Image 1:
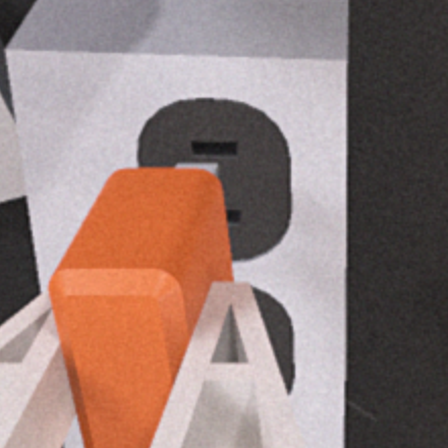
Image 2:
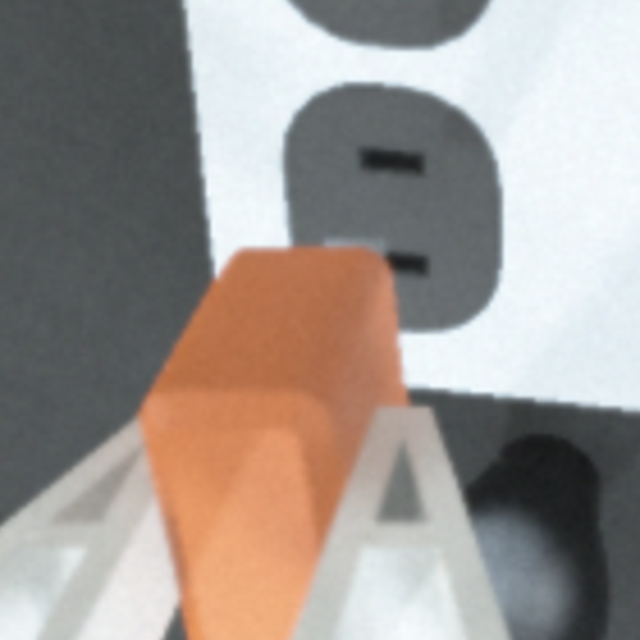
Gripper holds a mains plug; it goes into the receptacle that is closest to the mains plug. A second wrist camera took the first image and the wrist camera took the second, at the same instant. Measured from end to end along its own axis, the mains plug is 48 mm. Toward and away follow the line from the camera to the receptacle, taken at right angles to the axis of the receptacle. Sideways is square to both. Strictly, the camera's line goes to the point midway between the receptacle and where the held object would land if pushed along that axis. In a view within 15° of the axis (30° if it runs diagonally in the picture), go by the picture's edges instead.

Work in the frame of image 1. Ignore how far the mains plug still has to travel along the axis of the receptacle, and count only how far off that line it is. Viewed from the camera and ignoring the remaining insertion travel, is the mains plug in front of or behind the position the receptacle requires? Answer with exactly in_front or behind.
in_front
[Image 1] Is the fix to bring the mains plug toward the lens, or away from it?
Away from the lens, 3.4 mm.
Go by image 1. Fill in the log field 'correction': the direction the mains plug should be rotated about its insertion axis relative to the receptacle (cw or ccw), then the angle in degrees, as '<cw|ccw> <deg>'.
cw 4
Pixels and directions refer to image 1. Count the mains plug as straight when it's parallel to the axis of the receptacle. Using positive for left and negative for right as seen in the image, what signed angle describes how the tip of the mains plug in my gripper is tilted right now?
-5°
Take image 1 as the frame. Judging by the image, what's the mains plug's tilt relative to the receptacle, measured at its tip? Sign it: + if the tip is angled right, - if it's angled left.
5°
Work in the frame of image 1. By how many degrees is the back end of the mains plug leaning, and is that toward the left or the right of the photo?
5°, toward the left.
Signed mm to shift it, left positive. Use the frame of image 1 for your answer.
-1.2 mm
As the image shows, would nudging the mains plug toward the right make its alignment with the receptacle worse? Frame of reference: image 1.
No
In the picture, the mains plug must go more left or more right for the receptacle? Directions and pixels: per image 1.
More right
